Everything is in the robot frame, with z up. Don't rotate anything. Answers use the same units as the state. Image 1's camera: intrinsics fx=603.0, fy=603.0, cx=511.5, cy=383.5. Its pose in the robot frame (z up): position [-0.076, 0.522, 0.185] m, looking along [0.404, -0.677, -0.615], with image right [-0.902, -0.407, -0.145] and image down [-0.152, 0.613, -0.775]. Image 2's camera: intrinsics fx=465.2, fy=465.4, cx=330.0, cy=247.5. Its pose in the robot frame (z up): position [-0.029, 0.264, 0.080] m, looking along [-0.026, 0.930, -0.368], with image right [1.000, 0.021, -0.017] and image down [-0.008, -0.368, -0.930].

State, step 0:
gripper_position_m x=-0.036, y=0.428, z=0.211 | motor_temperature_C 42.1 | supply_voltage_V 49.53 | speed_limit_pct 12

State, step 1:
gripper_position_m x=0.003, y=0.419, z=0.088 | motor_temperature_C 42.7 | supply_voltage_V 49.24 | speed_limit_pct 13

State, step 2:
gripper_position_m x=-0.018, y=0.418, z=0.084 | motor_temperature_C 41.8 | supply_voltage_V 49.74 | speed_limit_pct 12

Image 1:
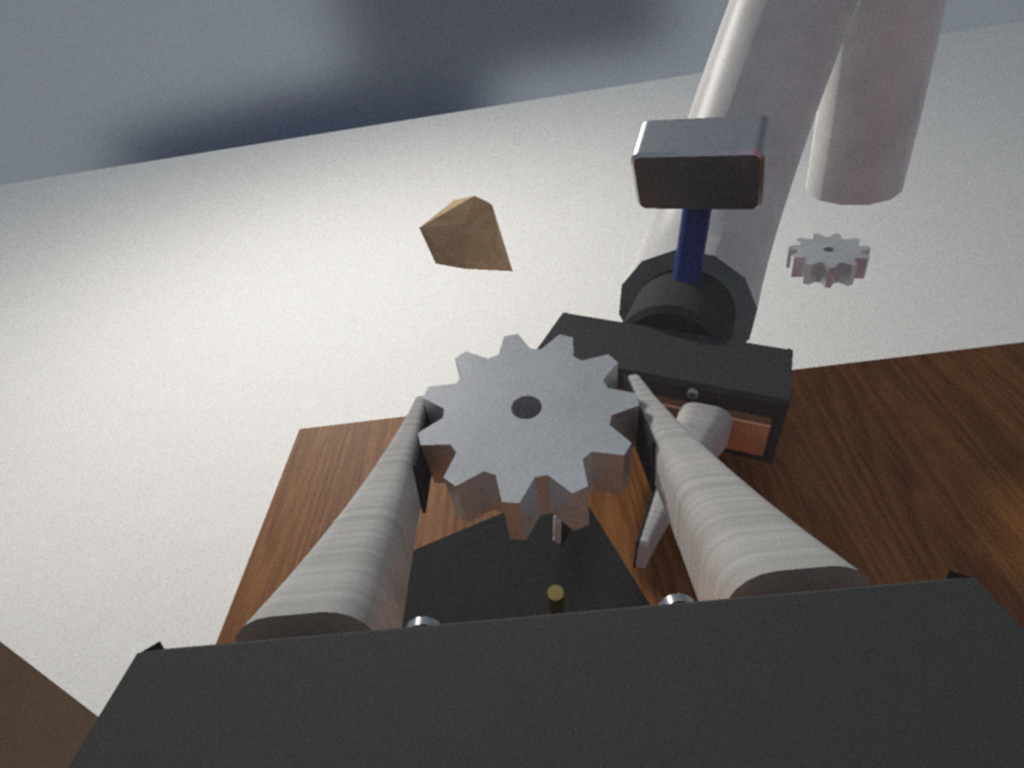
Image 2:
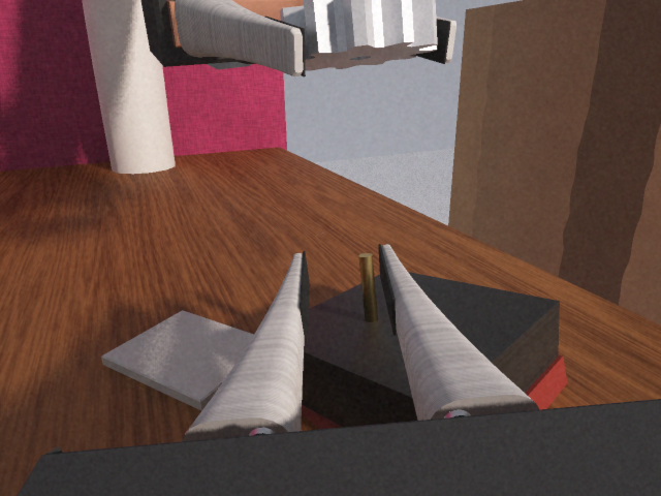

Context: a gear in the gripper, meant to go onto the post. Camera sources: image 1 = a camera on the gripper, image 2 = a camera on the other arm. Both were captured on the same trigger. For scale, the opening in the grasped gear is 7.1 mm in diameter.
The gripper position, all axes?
x=-0.018, y=0.418, z=0.084
